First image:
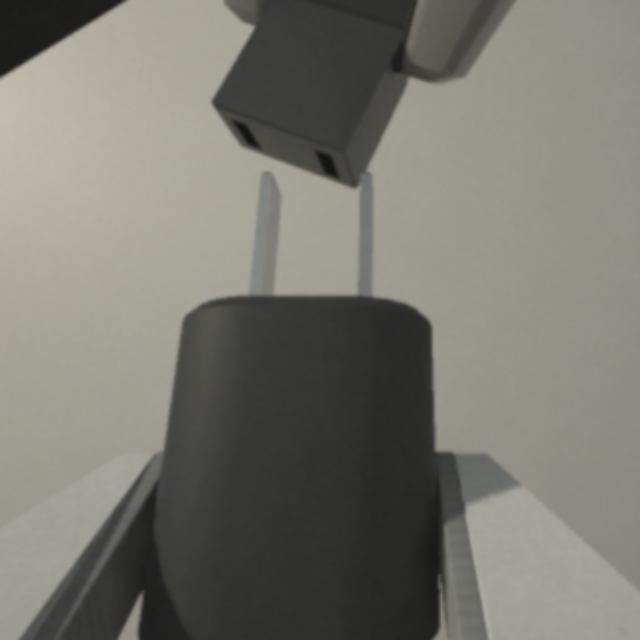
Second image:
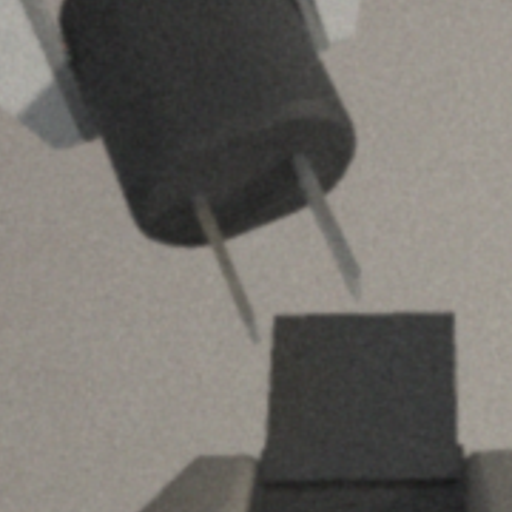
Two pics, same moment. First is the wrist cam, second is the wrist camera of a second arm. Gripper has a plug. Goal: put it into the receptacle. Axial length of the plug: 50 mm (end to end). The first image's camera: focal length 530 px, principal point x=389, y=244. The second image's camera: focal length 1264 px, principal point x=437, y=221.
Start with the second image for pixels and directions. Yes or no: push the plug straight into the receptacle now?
No. Swing the plug's rear end 24° to the right, pivoting on its tip. Twist it 3° anticlockwise, as seen from its rear end. Move the plug 6.8 mm to the right. Then guide it straight in.
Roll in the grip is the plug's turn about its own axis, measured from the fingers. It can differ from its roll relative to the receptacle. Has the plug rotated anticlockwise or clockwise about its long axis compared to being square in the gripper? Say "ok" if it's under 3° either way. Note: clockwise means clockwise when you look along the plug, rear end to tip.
ok
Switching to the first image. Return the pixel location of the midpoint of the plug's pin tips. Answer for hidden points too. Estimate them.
x=319, y=182
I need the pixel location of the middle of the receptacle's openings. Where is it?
x=286, y=149
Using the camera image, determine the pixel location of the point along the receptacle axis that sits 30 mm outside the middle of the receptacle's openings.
x=179, y=351
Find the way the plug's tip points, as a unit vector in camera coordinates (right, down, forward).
[0.00, -0.93, 0.36]
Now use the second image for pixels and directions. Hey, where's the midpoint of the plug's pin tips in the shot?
x=307, y=311
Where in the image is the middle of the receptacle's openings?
x=366, y=337
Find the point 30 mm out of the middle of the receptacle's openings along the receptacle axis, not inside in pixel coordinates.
x=370, y=127
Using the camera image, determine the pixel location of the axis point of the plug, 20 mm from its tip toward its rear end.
x=245, y=175
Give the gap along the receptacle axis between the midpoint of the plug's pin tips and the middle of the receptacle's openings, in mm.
3.0 mm
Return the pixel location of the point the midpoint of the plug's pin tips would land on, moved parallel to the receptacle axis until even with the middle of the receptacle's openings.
x=306, y=334
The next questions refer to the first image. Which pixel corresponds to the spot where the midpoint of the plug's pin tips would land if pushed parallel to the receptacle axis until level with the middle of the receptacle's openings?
x=329, y=163
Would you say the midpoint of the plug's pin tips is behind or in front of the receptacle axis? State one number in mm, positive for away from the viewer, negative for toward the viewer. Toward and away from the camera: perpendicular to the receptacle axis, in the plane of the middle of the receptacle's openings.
-3.4
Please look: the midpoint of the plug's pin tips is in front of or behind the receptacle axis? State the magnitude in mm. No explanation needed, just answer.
in front, 3.4 mm
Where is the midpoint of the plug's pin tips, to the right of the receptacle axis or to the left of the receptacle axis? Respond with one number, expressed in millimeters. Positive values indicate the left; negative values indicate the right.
-5.9
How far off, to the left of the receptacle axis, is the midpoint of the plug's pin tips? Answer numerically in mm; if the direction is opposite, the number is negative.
-5.9
